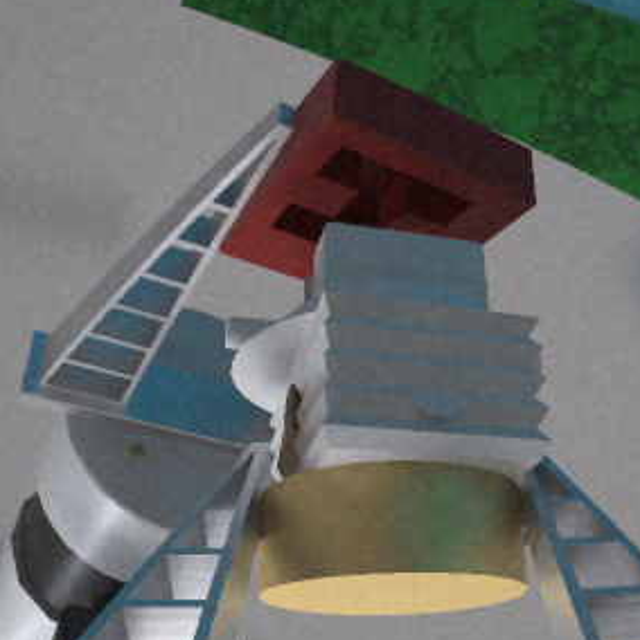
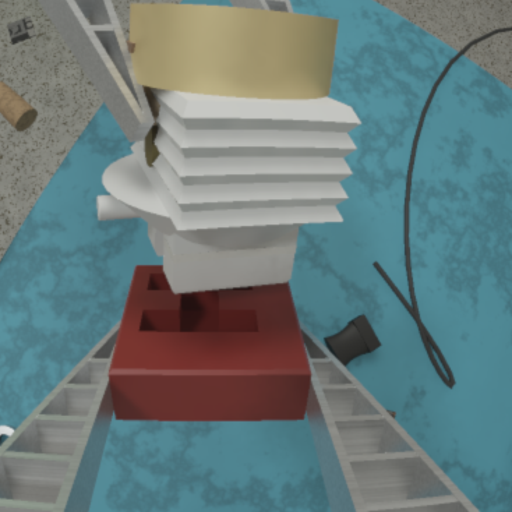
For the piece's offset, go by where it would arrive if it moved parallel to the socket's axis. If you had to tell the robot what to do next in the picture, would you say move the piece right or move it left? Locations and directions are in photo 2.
I'd say move it left.
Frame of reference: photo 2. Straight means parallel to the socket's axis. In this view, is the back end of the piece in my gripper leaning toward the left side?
No
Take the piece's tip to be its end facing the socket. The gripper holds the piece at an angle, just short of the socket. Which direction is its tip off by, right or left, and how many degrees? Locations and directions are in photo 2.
Left, 4 degrees
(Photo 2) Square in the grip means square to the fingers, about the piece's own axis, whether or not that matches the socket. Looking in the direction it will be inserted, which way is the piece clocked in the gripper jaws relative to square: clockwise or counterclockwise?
Clockwise
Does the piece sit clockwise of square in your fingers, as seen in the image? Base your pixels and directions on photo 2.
Yes
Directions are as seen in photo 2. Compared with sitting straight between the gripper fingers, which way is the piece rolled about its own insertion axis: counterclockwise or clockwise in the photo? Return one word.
clockwise
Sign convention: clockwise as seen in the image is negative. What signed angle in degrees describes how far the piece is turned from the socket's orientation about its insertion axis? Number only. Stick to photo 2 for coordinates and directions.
17
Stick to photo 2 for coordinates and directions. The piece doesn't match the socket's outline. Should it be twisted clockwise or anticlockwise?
clockwise
